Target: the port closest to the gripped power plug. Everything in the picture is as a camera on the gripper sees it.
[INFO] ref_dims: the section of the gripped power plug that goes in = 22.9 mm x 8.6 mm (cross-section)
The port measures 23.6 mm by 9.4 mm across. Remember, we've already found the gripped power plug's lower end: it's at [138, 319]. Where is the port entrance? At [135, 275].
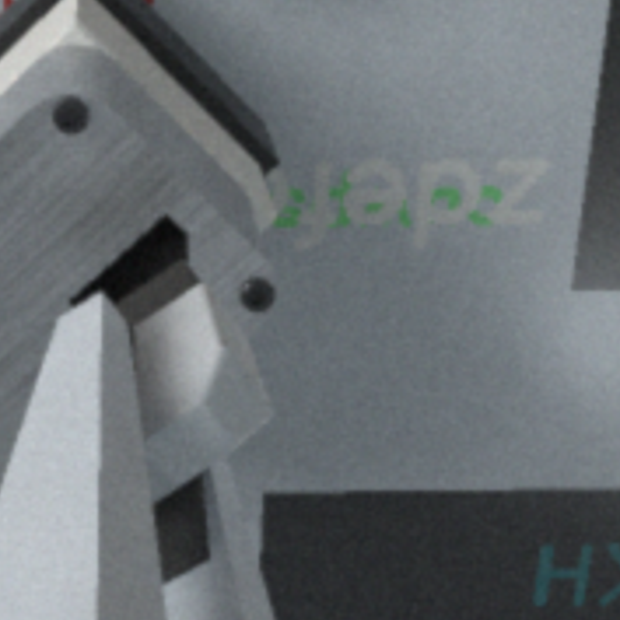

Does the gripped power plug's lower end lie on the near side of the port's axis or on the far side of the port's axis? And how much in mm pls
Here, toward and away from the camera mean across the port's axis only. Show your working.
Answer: Leading end at [138, 319], port at [135, 275]
Gap along the axis ≈ 20.8 mm
Pushed straight in, it lands at [135, 264]
Its miss has a component of 10.5 px to the near side
Scale that way ≈ 5.3 px/mm
Offset = 10.5 / 5.3 = 2.0 mm
Answer: near side, 2.0 mm
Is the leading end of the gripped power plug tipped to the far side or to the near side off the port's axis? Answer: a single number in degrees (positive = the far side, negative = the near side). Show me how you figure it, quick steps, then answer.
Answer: If it were straight, the gripped power plug would be seen about 27° from end-on
It's seen about 22° from end-on
Its tail end leans 27 - 22 = 5° to the near side, so its leading end points to the far side
Answer: 5
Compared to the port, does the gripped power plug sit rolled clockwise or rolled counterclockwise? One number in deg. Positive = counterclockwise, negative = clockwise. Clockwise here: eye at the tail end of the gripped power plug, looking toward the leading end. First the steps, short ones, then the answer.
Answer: Across its leading end, its midline runs from [79, 360] to [199, 279]
Matched to the port, that would run from [86, 368] to [192, 270]
So it's rolled about 9° clockwise
Answer: -9
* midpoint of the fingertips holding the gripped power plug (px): [142, 375]
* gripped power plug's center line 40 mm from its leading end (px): [156, 442]
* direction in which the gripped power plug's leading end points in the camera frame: [-0.05, -0.24, 0.97]
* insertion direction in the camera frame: [-0.03, -0.32, 0.95]
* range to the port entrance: 21.0 cm
